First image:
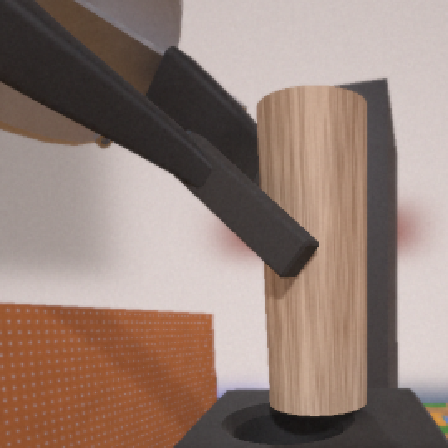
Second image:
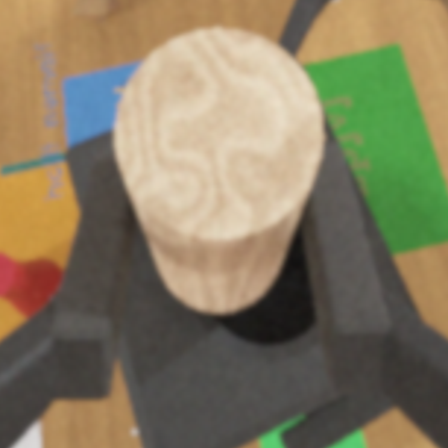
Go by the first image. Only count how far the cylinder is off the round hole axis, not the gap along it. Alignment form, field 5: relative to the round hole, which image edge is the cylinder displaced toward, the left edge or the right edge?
Right edge

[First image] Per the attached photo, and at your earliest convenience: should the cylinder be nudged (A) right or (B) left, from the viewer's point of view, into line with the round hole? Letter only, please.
B

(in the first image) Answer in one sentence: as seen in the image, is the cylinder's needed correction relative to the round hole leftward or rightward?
Its needed correction is leftward.

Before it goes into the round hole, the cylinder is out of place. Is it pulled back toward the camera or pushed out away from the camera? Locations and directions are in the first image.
Pushed out
